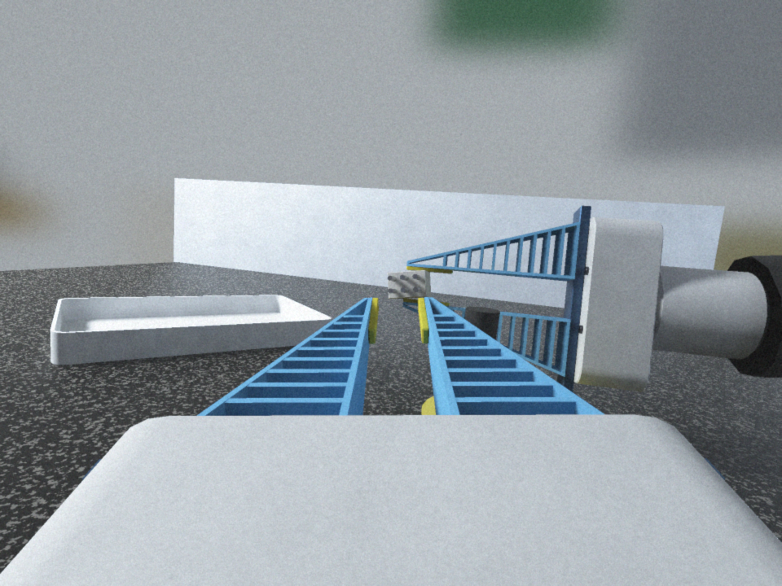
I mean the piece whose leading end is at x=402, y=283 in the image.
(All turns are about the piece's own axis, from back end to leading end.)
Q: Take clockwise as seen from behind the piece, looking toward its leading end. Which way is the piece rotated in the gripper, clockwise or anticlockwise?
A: Clockwise
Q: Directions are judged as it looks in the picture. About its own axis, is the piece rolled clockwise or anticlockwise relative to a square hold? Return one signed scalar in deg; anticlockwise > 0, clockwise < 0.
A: 8
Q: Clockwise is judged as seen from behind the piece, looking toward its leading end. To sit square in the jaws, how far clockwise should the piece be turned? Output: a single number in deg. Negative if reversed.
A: -8
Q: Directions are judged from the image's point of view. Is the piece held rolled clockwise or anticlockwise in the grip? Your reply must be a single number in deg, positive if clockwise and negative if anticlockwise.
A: -8
